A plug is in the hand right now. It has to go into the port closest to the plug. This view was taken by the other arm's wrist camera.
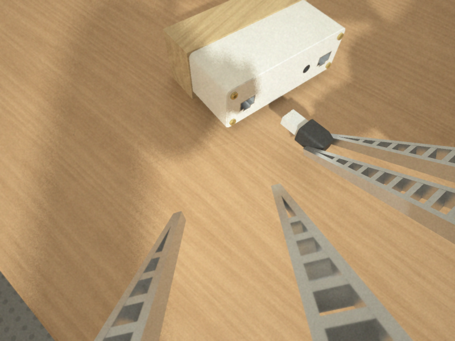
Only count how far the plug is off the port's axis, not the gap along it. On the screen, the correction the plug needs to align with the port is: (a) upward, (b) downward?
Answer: (b) downward

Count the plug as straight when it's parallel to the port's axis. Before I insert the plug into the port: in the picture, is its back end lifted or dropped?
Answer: Lifted

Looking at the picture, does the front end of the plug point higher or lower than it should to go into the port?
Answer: lower

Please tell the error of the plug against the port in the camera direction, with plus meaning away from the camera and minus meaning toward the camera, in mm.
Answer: +8.1 mm
